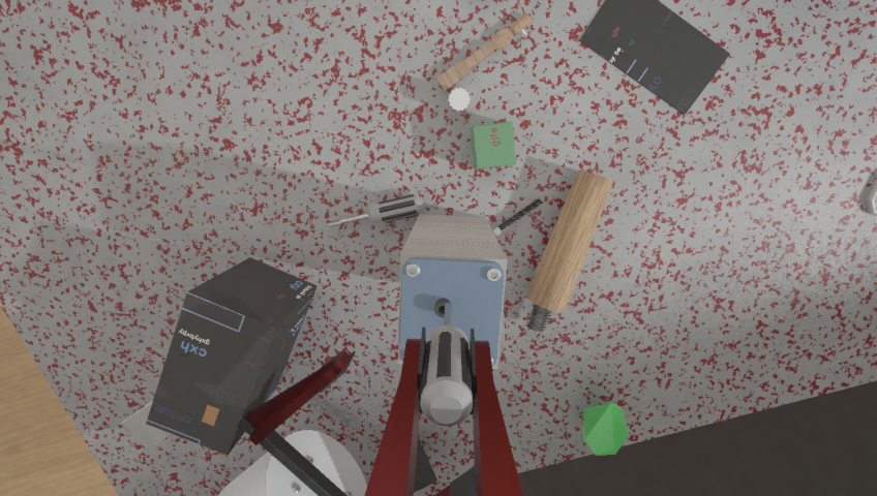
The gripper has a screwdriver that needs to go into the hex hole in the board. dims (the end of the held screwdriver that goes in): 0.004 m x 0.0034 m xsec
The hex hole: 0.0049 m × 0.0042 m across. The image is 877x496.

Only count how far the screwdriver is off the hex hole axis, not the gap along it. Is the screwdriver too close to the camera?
Yes.

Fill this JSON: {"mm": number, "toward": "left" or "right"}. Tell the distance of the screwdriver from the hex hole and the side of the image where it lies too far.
{"mm": 3, "toward": "right"}
